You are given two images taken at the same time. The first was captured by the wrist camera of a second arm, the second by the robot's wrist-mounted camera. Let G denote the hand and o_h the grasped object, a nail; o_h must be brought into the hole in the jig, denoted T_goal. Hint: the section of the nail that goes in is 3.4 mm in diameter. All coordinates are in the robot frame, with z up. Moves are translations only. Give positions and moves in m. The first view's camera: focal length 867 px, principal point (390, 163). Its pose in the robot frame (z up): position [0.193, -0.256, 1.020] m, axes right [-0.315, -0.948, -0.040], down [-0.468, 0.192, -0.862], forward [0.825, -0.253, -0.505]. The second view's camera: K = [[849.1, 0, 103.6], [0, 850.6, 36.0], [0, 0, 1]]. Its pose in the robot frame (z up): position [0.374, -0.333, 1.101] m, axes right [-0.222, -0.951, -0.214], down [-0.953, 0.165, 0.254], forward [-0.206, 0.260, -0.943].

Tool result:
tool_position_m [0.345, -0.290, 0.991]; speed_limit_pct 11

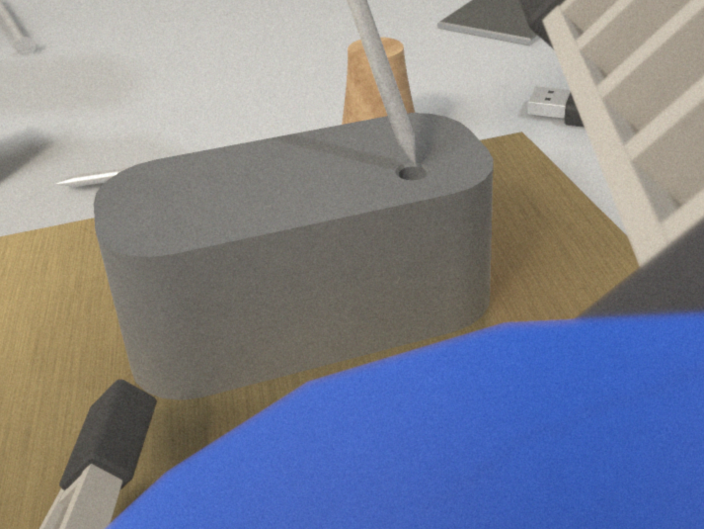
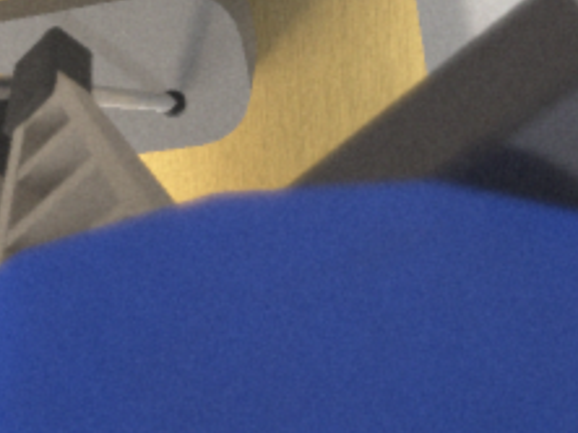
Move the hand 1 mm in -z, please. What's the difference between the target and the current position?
[0.000, 0.000, -0.001]
